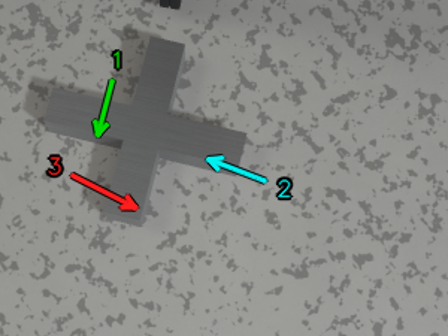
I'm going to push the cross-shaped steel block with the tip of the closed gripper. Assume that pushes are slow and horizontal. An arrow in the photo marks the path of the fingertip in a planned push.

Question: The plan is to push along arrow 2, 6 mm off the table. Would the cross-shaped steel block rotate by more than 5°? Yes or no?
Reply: No
